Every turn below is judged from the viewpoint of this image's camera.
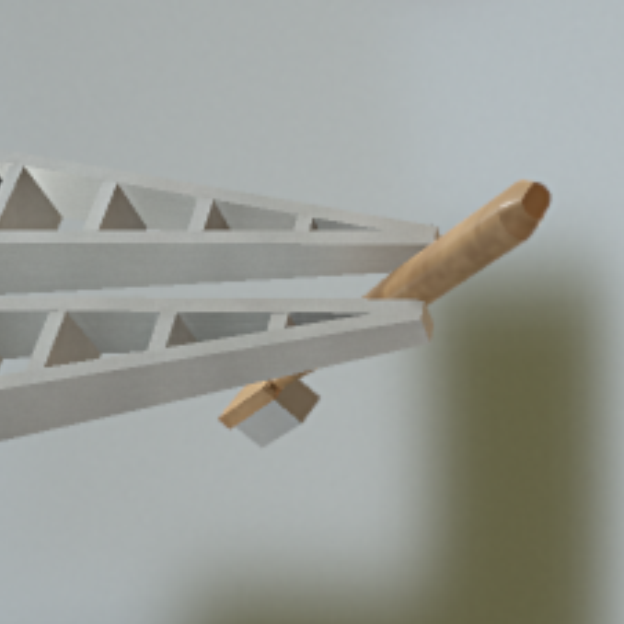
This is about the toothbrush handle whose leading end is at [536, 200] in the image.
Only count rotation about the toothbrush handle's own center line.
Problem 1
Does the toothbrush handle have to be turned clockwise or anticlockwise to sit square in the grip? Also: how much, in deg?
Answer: 20° anticlockwise
